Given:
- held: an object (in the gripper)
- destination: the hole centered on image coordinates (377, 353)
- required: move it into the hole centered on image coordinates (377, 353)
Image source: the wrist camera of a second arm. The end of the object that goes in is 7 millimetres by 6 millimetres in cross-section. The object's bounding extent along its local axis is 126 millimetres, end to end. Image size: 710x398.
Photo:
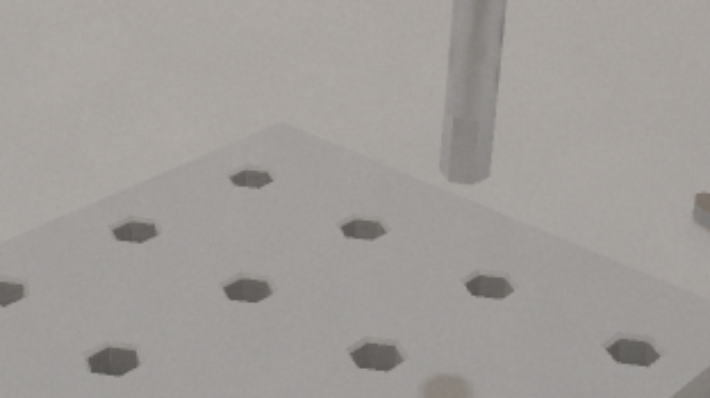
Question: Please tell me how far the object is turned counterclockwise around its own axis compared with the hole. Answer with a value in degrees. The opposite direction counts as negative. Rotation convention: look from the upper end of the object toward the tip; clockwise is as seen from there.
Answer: -1
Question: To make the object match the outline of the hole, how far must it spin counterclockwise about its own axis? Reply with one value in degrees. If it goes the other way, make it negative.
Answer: +1
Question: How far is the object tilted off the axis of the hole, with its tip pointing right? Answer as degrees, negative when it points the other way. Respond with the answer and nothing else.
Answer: -1
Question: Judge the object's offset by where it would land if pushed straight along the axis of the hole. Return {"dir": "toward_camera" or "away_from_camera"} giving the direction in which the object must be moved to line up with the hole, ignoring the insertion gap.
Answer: {"dir": "toward_camera"}
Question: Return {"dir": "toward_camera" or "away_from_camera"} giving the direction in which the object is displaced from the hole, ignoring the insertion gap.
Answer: {"dir": "away_from_camera"}
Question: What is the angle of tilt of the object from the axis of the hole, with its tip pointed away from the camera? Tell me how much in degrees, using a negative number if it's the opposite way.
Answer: +1
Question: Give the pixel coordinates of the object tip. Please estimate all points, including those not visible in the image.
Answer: (464,175)
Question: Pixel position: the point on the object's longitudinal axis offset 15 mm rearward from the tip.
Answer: (473,74)
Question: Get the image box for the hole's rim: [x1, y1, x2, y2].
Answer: [350, 339, 403, 368]
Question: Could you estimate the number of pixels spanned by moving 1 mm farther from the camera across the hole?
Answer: 4.0
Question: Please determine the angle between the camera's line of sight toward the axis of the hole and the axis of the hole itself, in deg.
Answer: 57
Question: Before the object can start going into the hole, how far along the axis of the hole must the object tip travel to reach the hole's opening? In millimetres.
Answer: 26.1 mm
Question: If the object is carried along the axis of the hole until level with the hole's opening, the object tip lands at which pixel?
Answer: (454,339)
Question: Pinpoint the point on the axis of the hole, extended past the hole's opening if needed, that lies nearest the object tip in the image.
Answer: (383,187)
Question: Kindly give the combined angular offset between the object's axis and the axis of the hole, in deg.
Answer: 2
